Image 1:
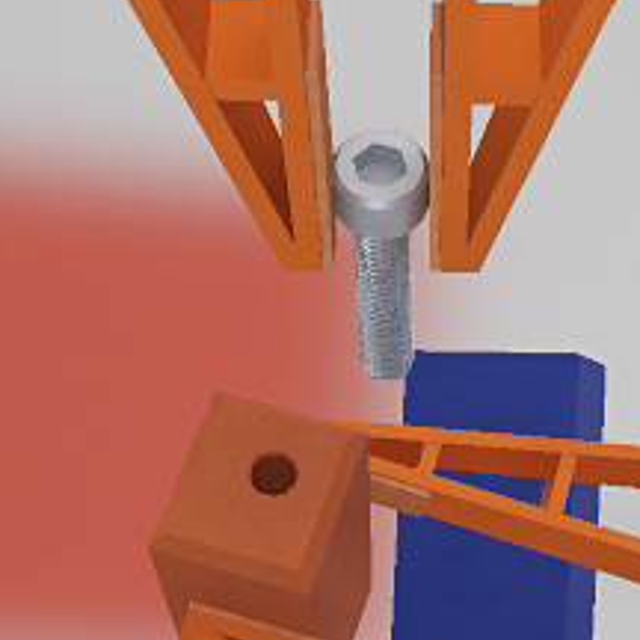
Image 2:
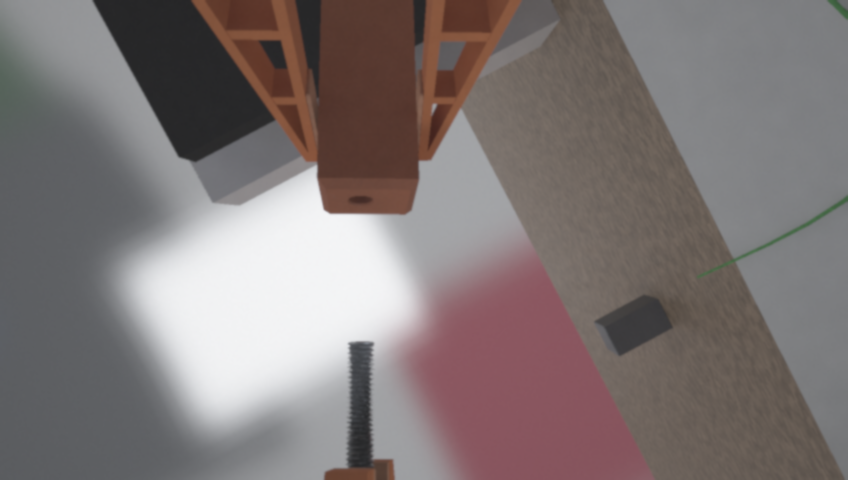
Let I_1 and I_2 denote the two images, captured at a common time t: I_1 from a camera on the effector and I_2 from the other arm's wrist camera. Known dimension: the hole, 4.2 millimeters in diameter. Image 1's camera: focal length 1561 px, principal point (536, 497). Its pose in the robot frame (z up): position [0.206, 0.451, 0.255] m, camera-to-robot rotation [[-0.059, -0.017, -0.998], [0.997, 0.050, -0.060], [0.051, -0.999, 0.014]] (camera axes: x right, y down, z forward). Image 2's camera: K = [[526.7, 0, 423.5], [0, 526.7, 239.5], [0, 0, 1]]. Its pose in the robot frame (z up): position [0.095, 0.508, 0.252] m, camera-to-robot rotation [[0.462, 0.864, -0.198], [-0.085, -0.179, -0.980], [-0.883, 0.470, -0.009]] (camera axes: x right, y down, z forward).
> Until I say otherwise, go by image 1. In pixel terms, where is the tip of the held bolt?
(387, 361)

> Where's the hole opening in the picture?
(273, 473)

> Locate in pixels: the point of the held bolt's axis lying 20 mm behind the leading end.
(381, 199)

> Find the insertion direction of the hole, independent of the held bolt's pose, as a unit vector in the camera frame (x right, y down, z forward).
[-0.09, 0.43, 0.90]

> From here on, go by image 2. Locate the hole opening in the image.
(360, 200)

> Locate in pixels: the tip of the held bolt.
(360, 342)

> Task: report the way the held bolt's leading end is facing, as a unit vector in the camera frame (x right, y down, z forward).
[-0.03, -0.96, 0.28]

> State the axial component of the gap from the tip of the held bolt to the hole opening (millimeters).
26.0 mm

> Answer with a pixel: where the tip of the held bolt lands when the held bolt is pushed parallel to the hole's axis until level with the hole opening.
(360, 175)

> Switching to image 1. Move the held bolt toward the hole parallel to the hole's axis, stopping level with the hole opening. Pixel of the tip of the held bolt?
(387, 506)

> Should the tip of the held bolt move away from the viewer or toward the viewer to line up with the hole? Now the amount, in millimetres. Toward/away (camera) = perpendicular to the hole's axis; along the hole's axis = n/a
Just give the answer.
Away, 4.2 mm

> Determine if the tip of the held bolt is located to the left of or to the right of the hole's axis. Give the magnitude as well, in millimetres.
Right, 10.0 mm

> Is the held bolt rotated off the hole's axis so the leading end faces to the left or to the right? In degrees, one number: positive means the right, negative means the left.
1

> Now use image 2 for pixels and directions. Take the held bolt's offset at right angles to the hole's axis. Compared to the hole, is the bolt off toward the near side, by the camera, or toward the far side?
Toward the near side, 10.8 mm.
